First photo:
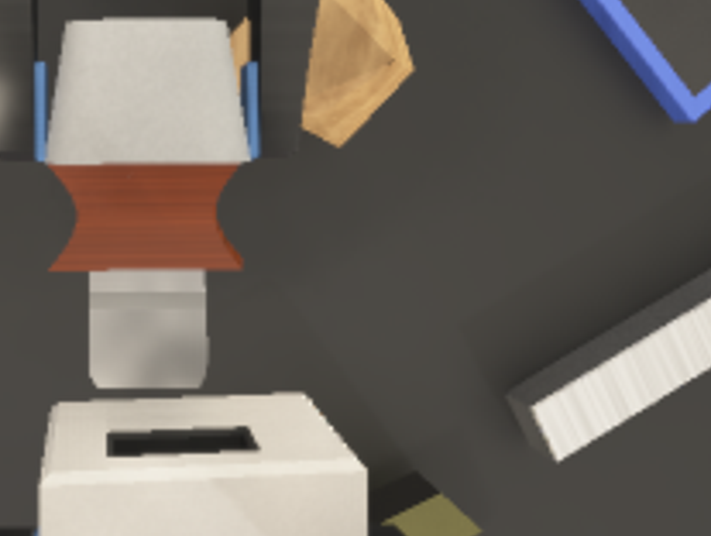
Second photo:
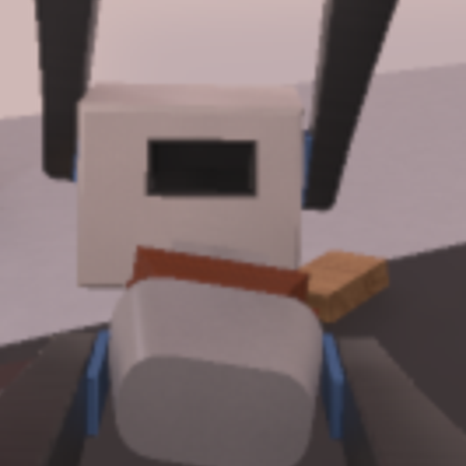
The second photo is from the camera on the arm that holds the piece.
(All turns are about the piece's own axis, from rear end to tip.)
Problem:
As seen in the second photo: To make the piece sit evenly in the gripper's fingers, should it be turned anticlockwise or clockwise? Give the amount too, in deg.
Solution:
8° anticlockwise

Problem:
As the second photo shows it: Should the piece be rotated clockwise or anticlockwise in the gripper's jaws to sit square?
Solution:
anticlockwise

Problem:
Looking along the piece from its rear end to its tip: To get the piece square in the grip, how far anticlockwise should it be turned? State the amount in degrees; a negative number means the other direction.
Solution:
8

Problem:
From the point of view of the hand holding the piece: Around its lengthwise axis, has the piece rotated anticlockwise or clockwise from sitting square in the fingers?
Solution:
clockwise
